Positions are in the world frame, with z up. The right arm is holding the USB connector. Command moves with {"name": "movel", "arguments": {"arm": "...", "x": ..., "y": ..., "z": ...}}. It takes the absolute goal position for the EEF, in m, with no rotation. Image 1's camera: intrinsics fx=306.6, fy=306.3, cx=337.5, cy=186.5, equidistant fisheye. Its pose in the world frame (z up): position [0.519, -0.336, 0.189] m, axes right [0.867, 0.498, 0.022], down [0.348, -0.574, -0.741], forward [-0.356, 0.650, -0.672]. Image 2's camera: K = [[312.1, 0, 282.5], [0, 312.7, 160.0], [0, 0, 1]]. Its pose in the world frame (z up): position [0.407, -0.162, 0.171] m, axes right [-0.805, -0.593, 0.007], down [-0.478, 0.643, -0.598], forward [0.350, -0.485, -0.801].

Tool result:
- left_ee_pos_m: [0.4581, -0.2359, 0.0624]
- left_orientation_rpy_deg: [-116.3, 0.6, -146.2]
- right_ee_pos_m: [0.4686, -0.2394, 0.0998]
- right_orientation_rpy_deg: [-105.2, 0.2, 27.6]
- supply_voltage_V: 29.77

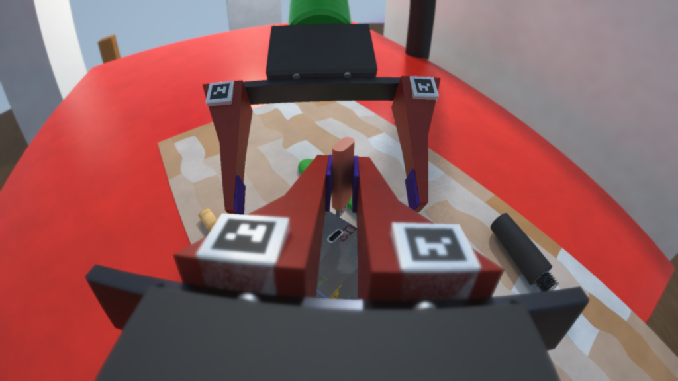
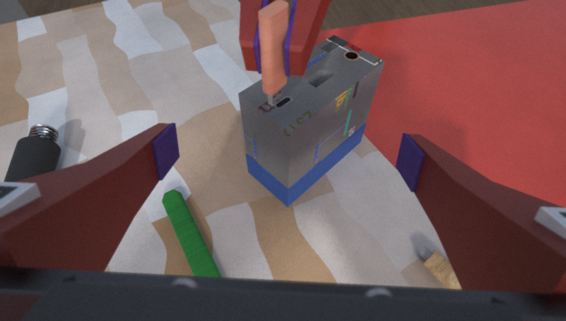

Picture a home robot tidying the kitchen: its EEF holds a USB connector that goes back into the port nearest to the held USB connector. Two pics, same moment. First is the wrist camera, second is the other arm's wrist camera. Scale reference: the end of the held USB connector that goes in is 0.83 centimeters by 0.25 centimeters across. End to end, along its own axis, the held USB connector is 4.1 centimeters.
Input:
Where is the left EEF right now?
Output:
[0.4581, -0.2359, 0.0624]
